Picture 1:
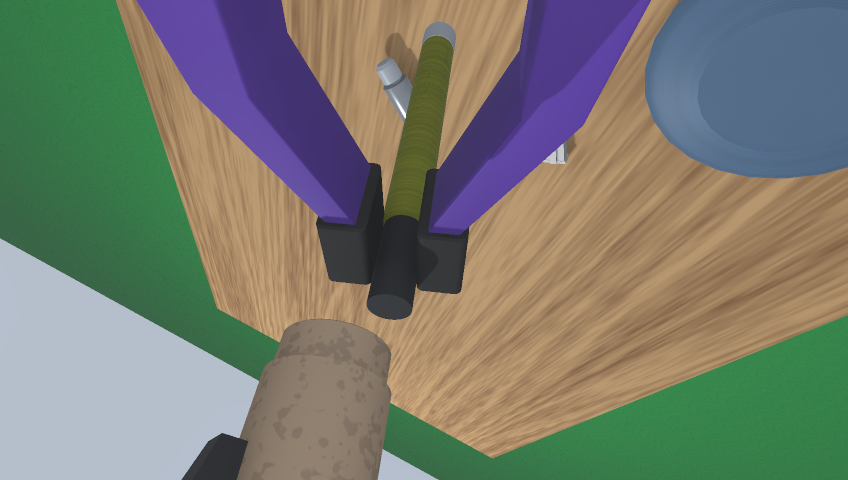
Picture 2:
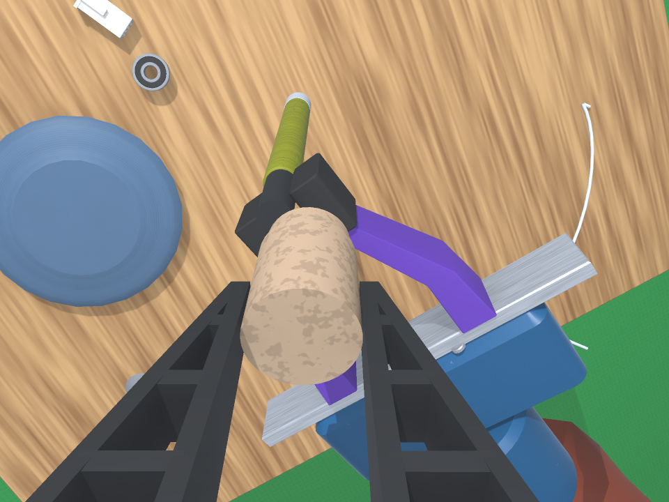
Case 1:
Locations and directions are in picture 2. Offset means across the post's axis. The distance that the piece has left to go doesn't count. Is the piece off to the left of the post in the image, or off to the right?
It's off to the right.
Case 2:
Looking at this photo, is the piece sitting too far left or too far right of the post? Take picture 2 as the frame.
It's sitting too far right.
